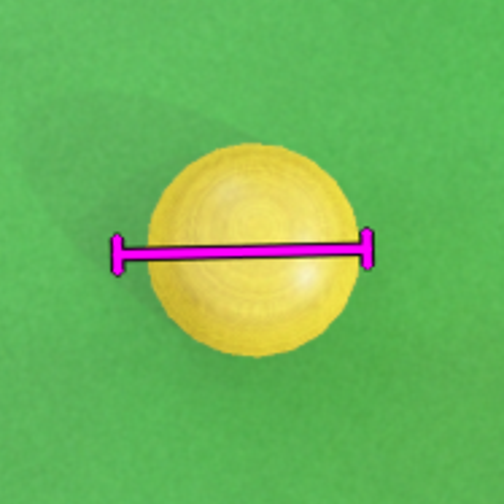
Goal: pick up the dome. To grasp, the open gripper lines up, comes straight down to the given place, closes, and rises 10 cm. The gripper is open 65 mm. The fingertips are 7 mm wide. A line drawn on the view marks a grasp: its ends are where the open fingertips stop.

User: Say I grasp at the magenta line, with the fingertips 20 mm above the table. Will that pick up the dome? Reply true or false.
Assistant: false
